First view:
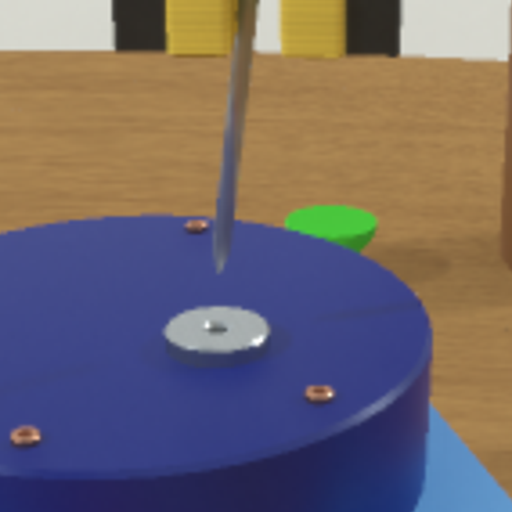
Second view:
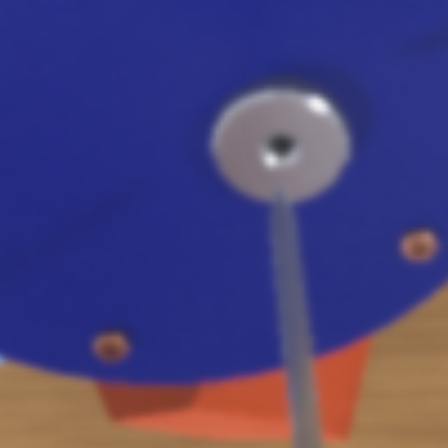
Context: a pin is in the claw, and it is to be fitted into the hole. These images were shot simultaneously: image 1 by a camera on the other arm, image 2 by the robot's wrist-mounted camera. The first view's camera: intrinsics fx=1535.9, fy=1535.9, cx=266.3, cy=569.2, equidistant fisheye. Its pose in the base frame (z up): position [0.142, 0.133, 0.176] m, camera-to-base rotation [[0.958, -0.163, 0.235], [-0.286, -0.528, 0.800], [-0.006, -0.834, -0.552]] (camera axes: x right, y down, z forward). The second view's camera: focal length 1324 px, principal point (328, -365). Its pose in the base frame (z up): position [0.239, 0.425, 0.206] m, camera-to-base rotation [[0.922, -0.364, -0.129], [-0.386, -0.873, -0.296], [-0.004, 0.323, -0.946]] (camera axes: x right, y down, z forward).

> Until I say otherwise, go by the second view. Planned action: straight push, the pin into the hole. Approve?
No. Tilt the pin's tail end 8° left and 10° closer to the camera, pivoting on its tip. Shift the pin 2 mm farther from the camera. Then slide it straight in.
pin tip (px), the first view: (218, 273)
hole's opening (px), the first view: (217, 327)
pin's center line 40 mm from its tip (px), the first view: (246, 23)
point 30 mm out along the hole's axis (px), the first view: (212, 131)
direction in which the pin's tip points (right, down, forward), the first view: [-0.11, 0.71, 0.70]
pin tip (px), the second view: (278, 185)
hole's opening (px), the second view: (280, 150)
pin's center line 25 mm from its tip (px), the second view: (304, 416)
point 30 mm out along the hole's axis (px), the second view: (267, 375)
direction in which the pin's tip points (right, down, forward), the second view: [-0.13, -0.48, 0.87]
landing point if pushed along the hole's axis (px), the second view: (281, 137)
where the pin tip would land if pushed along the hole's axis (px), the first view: (219, 321)
